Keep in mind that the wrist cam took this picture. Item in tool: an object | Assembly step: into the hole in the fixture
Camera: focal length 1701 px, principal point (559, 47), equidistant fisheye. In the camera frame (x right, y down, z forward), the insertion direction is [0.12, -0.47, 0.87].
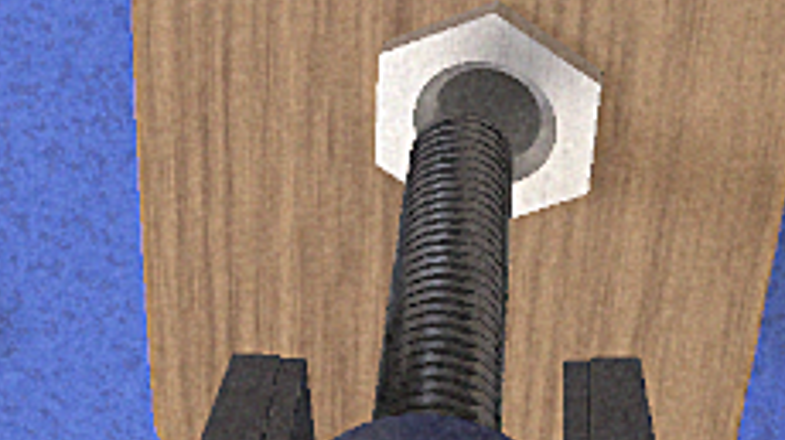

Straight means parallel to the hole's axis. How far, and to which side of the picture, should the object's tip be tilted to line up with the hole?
6° to the right
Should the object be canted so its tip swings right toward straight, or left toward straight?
Right
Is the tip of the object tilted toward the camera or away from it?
away
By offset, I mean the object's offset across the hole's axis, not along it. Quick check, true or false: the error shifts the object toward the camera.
False
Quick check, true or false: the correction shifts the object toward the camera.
True
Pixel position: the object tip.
(461, 155)
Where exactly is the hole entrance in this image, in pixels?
(484, 125)
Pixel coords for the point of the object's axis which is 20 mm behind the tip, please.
(452, 256)
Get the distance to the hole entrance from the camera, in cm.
19.2 cm
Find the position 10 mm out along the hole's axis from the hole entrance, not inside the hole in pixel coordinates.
(470, 172)
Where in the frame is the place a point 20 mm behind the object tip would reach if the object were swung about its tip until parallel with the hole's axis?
(429, 256)
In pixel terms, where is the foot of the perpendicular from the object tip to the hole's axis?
(482, 134)
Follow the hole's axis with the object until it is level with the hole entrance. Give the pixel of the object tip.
(464, 146)
